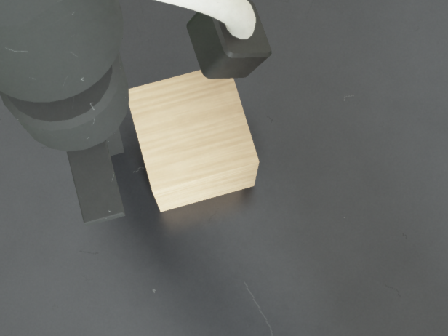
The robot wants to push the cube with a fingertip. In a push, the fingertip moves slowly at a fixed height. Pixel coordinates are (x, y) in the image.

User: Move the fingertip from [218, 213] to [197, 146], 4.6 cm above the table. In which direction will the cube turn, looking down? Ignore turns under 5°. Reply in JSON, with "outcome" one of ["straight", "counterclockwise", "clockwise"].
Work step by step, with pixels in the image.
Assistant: In the image, it goes mostly up.
The center of mass is at [193, 140]. Projected to the push's height, it's at [191, 130].
The push's line passes through the center of mass.
Pushing up, through the center of mass, slides it with almost no turn.
Answer: {"outcome": "straight"}
